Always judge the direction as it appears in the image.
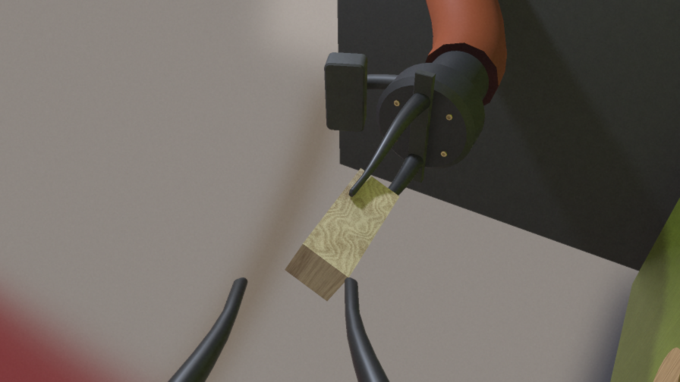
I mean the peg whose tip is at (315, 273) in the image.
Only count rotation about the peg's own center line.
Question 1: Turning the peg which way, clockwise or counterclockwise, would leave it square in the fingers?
Counterclockwise

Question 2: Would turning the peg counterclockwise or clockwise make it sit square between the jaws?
Counterclockwise
